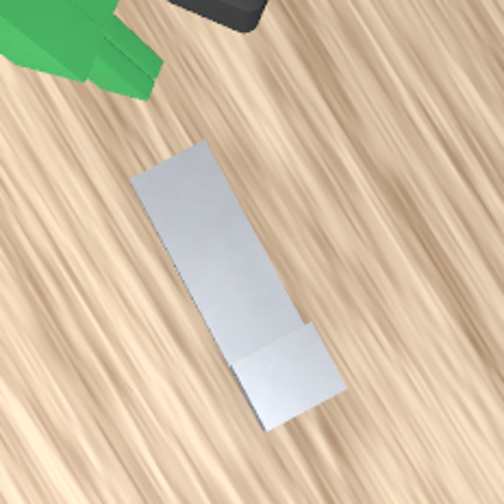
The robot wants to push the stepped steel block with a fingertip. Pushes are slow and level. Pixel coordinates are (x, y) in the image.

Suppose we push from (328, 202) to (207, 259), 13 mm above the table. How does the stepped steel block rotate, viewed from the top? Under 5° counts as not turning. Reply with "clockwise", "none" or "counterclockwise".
counterclockwise

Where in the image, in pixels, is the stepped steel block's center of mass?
(251, 317)
